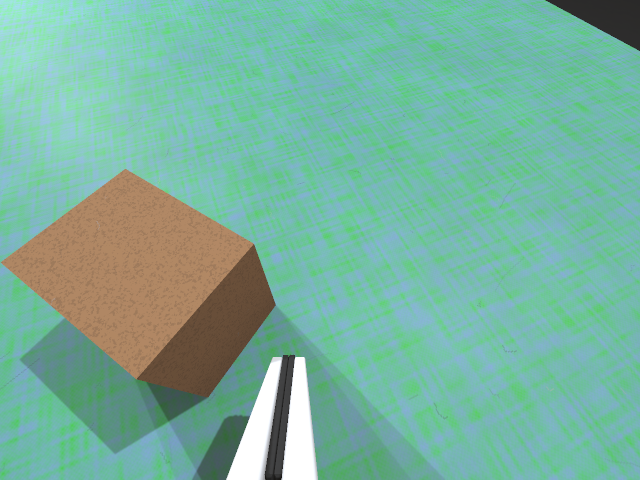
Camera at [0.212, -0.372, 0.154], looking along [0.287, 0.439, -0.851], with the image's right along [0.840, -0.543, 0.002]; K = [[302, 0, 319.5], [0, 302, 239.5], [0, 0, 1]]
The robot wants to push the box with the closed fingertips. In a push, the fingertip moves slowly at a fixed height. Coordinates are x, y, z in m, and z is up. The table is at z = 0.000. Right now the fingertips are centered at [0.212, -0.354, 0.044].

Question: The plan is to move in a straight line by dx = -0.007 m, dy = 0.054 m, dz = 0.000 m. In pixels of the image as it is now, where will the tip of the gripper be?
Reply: [208, 261]

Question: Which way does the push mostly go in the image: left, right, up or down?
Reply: up

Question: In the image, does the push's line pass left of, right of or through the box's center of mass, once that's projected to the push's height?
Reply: Right of it

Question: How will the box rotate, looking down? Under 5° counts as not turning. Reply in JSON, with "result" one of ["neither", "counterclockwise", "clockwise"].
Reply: {"result": "counterclockwise"}
